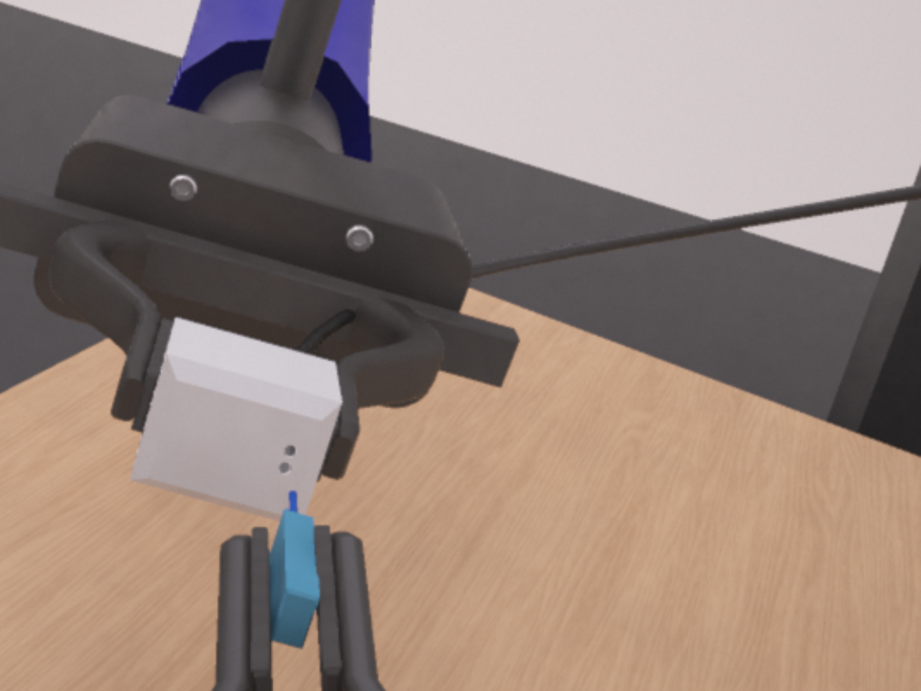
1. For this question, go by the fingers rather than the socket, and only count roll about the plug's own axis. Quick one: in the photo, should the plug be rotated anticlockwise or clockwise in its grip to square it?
It should be rotated anticlockwise in its grip.

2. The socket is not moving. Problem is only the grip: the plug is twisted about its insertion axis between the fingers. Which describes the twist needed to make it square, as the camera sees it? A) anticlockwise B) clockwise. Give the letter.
A

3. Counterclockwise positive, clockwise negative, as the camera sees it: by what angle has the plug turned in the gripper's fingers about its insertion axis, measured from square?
-19°
